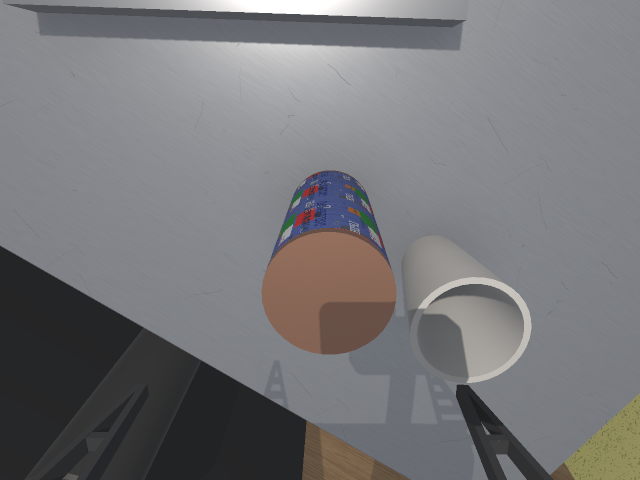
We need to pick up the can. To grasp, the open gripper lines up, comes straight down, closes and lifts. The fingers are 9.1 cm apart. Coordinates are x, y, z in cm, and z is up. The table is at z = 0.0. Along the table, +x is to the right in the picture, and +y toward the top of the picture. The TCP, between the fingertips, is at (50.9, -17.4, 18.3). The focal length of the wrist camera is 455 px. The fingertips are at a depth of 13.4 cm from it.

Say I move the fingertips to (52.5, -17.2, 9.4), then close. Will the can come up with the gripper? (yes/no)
yes
